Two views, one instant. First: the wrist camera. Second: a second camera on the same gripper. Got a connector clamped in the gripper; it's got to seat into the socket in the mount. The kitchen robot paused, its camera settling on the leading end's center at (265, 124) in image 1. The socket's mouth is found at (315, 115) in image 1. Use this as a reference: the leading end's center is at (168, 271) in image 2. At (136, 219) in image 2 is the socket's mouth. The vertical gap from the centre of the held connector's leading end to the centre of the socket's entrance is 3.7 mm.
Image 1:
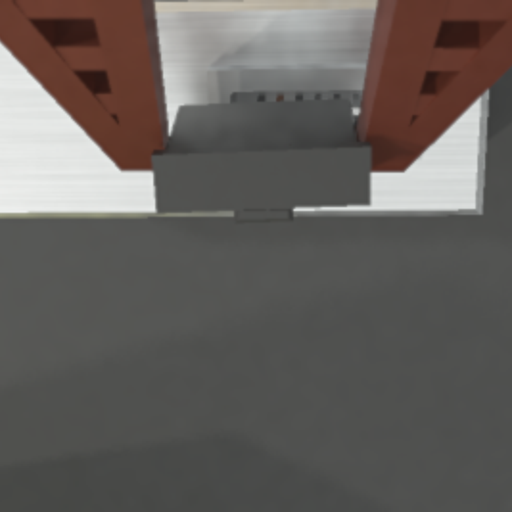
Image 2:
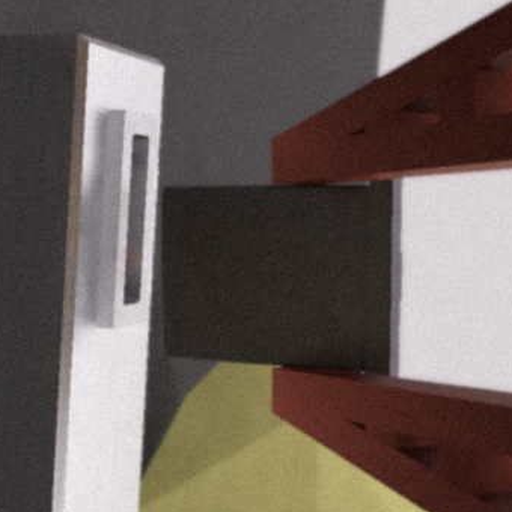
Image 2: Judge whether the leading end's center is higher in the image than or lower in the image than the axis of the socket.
lower
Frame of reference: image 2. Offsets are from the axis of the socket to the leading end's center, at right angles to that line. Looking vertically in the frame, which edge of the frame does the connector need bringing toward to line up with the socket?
The top edge
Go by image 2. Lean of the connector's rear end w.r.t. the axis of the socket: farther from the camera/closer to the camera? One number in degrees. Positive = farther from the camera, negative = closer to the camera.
0
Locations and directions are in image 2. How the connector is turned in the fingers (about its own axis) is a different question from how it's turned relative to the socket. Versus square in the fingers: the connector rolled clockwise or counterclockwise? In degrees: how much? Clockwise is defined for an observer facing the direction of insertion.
3 degrees counterclockwise
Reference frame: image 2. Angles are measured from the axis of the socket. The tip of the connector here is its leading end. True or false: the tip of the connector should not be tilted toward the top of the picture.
False
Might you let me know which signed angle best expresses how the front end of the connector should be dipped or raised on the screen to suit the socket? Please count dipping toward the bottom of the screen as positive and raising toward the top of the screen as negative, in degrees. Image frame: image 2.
-3°
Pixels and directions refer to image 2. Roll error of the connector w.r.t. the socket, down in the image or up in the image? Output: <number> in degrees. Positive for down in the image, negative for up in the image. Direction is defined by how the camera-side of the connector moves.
1
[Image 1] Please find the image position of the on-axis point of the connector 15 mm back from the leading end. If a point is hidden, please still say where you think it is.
(263, 161)
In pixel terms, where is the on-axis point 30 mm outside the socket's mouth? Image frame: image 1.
(305, 196)
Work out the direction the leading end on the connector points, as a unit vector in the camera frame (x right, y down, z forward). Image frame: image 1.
[0.01, -0.48, 0.88]
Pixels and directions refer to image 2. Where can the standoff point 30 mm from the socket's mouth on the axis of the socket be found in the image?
(458, 239)
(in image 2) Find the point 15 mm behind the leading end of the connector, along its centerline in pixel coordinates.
(322, 275)
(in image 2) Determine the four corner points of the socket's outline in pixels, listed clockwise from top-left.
(132, 132), (149, 135), (140, 302), (122, 306)
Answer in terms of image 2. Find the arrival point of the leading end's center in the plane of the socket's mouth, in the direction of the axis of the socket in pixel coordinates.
(133, 268)
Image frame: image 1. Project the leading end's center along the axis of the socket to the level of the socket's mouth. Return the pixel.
(267, 116)
